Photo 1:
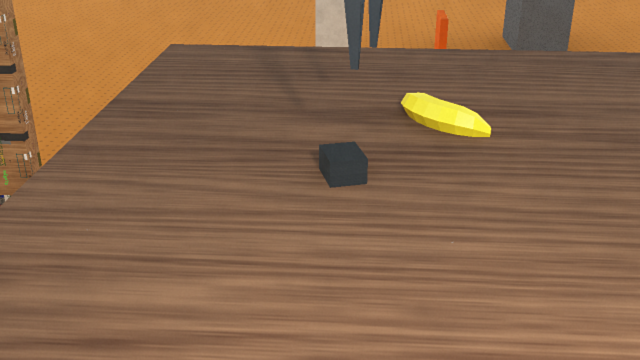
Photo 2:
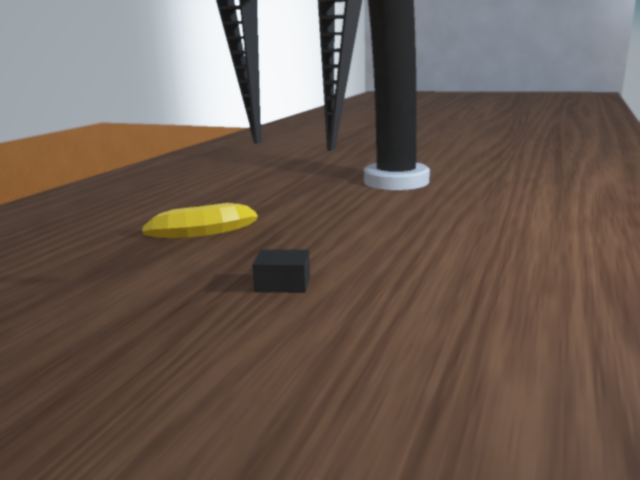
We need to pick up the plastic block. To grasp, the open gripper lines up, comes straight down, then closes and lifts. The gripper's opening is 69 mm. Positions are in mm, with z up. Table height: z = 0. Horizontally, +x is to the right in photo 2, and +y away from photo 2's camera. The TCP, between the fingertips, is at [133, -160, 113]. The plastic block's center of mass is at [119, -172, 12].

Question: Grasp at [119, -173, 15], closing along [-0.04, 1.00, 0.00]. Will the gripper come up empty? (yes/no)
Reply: no
